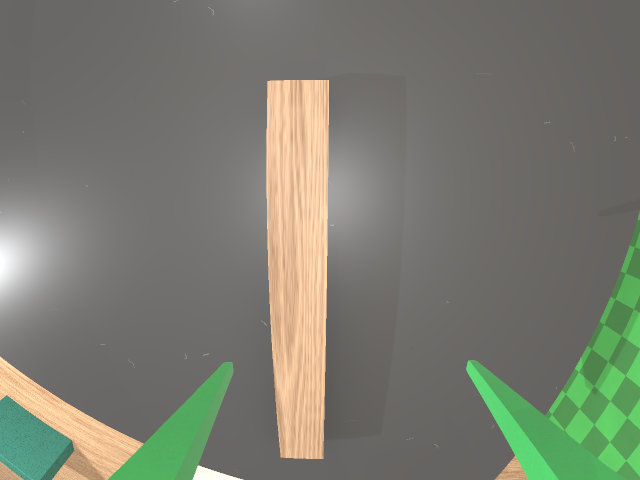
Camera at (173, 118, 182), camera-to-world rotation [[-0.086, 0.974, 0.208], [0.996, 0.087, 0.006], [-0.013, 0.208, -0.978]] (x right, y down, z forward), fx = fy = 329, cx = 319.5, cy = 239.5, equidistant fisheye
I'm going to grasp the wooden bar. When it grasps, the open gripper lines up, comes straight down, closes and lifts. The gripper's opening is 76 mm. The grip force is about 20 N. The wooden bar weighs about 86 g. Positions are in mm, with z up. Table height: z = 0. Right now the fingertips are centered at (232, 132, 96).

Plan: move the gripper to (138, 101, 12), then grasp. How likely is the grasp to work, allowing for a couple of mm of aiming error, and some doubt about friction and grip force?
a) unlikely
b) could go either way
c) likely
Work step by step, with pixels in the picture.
Open fingertips: (226, 104) and (372, 102)
Their height above the table: 12 mm
Way in: clear.
The fingers overlap it by 7 mm from their tips.
Width at the pads: 30 mm
Once gripped, the pads press on it head-on.
Weight: about 86 g
Center of mass: (299, 304), 110 mm horizontally from the middle of where it's gripped
The pads can hold that.
Answer: c

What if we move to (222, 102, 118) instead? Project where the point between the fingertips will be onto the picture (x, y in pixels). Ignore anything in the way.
(240, 375)

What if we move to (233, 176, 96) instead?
(478, 373)

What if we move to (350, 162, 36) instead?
(366, 462)

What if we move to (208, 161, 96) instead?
(456, 304)
